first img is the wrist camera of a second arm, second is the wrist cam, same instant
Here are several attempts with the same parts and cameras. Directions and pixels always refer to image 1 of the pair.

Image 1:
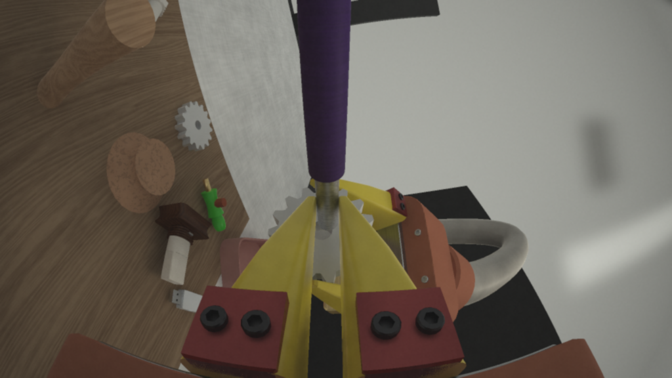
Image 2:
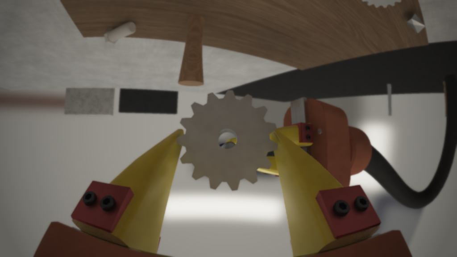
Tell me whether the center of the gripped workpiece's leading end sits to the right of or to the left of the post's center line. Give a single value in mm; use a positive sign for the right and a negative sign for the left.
-3.2
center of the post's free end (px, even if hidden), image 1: (328, 223)

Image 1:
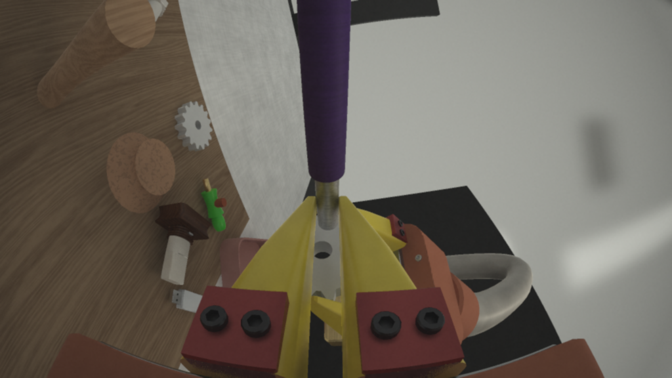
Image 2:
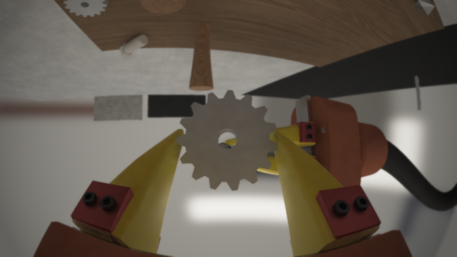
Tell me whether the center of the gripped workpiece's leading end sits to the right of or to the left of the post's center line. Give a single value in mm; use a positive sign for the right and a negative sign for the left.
-3.6
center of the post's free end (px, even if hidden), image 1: (328, 223)

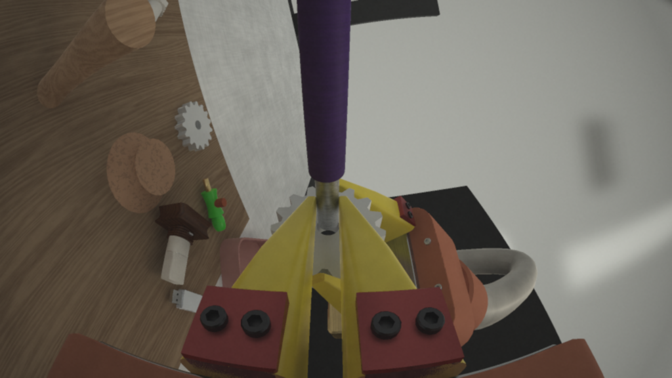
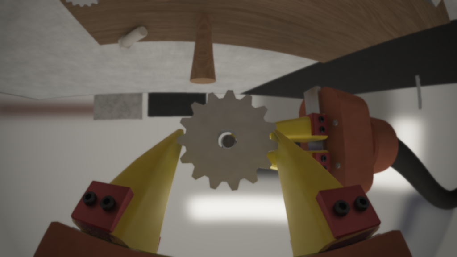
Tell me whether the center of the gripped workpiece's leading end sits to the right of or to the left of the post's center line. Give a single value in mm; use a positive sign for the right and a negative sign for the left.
-0.1
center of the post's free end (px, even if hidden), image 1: (328, 223)

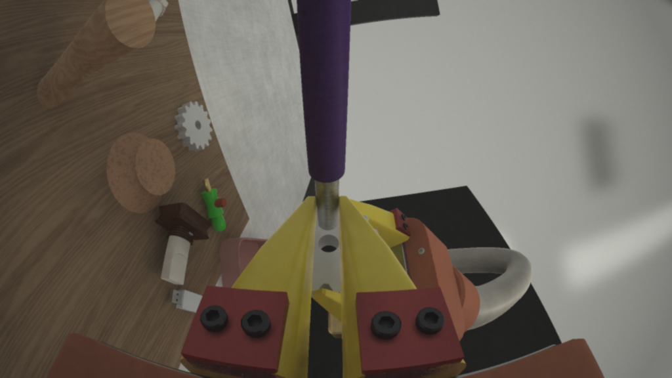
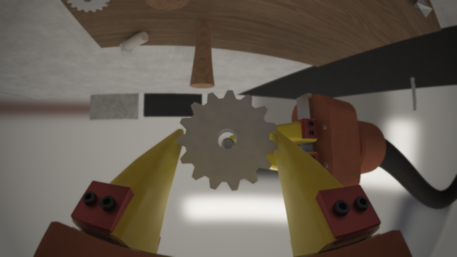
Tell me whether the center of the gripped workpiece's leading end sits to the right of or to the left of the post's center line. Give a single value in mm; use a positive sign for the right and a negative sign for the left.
0.0
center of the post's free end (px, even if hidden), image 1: (328, 223)

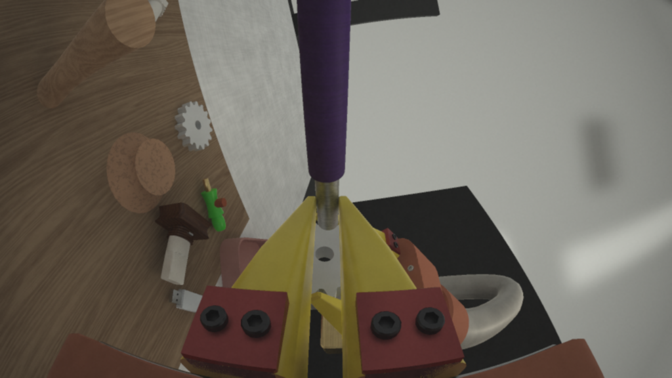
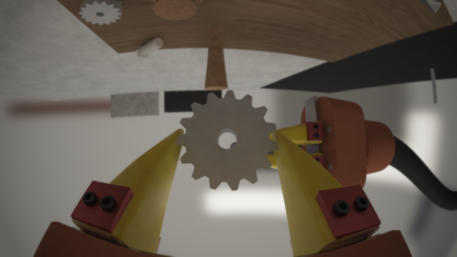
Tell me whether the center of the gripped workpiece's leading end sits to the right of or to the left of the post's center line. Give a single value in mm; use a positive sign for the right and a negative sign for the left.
-2.5
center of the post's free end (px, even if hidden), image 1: (328, 223)
